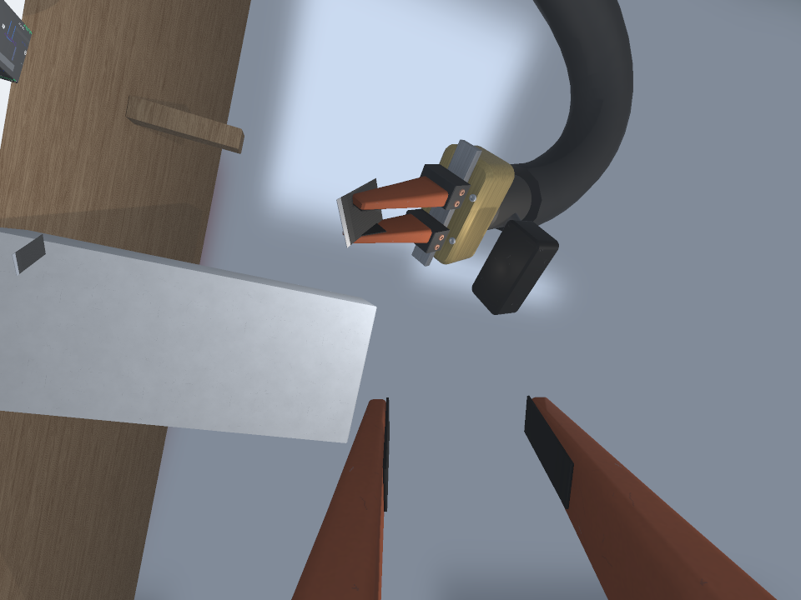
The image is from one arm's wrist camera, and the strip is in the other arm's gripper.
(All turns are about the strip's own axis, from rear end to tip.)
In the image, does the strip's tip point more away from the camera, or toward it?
Toward
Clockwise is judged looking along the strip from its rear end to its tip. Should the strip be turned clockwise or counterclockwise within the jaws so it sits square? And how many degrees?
Counterclockwise, 29°
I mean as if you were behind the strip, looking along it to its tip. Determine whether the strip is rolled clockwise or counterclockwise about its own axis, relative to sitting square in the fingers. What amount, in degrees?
Clockwise, 29°
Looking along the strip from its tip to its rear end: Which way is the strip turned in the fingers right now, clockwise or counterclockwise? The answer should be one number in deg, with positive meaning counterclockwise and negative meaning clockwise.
+29
